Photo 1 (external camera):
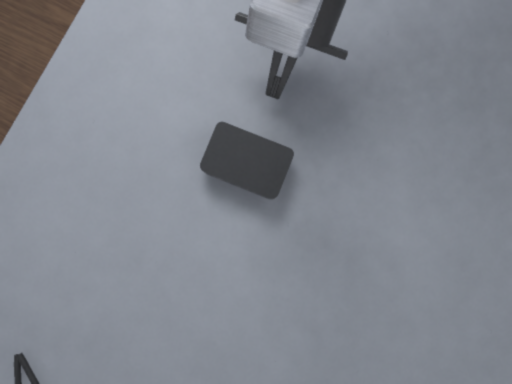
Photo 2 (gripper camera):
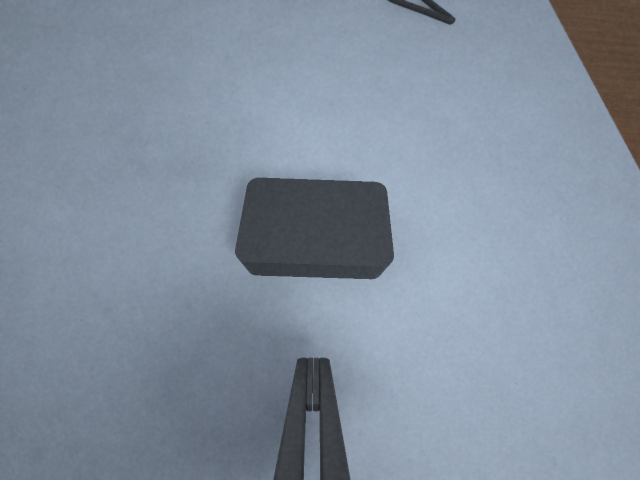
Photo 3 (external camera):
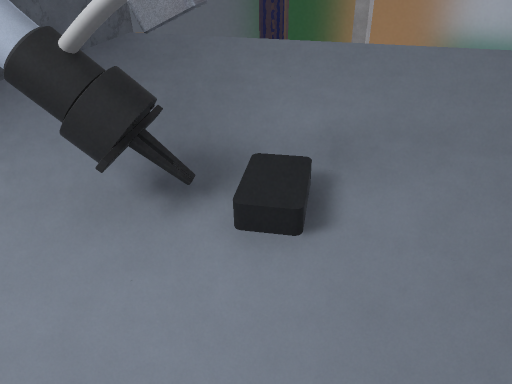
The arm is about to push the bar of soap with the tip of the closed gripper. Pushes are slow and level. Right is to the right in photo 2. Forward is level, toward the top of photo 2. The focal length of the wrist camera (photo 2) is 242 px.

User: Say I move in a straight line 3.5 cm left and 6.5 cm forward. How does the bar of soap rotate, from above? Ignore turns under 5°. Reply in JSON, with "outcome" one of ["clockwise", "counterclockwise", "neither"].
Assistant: {"outcome": "clockwise"}

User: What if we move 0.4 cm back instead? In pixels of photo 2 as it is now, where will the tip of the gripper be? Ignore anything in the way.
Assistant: (313, 370)

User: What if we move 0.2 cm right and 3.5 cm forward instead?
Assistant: (318, 285)
